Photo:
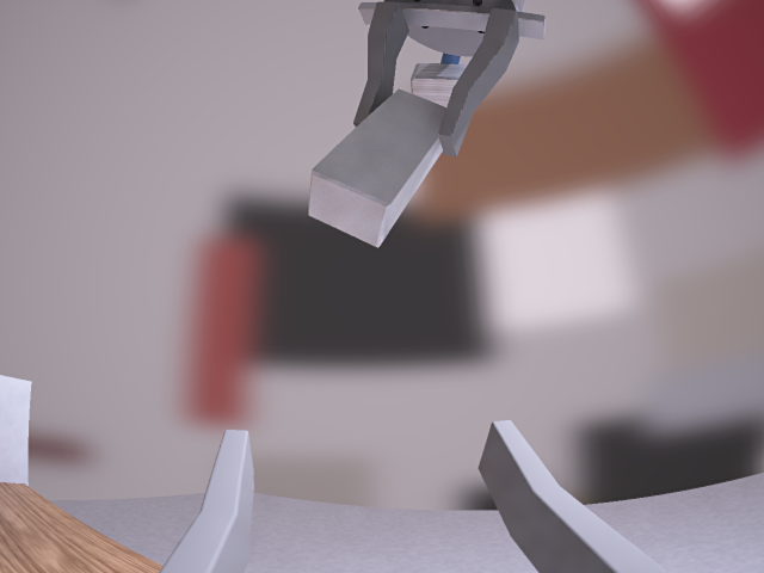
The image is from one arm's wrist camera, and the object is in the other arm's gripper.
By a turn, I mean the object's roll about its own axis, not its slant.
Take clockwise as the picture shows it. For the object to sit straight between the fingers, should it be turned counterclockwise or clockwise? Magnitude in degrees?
16° counterclockwise
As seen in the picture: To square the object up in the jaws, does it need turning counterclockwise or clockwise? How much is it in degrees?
16° counterclockwise
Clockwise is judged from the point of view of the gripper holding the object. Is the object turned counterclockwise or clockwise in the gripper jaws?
counterclockwise
